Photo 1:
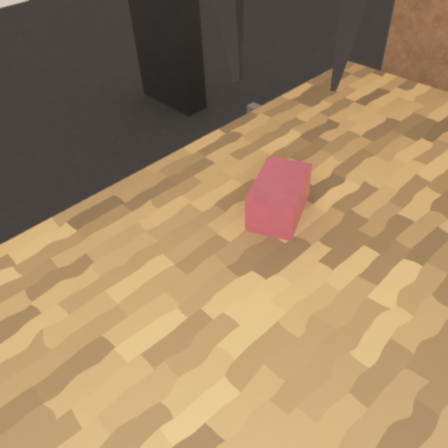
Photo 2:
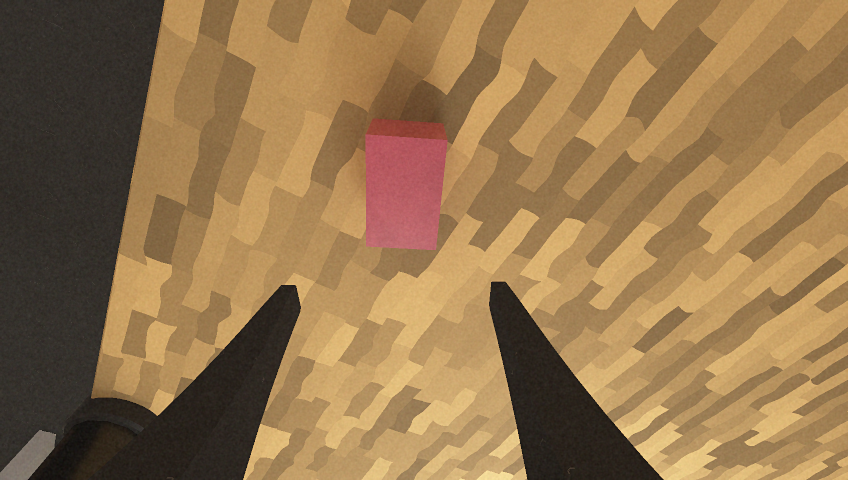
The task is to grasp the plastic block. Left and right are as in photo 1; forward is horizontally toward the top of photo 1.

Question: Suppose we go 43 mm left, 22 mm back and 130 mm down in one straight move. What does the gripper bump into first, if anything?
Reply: The plastic block
